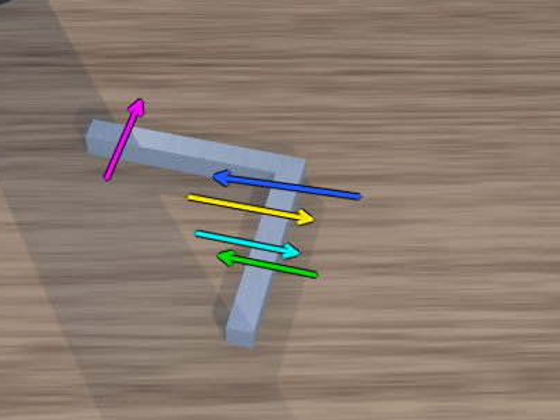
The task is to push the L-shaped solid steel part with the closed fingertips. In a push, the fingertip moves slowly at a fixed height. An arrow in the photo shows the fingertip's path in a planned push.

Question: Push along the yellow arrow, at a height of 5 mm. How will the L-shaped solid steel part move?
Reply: It slides along with almost no turn.
